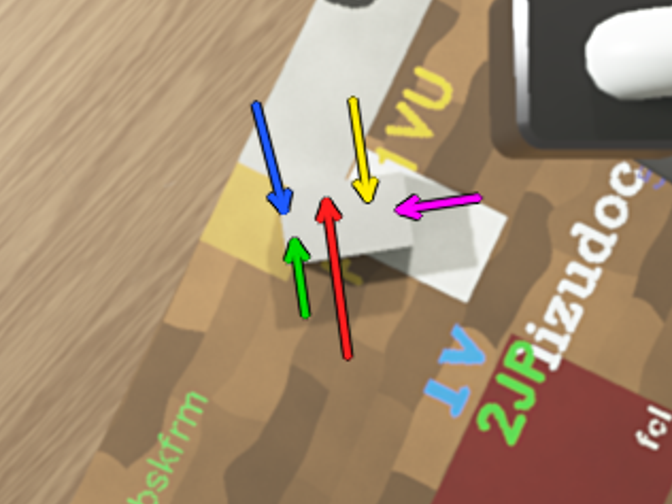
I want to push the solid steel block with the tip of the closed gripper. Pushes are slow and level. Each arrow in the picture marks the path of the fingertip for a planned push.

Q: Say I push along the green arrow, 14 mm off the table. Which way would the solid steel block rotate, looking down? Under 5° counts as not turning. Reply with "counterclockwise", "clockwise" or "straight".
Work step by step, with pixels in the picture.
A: The push goes from [305, 315] to [294, 241].
In the picture, it goes mostly up.
The center of mass is at [346, 217].
The push's line passes left of the center of mass.
Pushing up, left of the center of mass, turns it clockwise.
Answer: clockwise
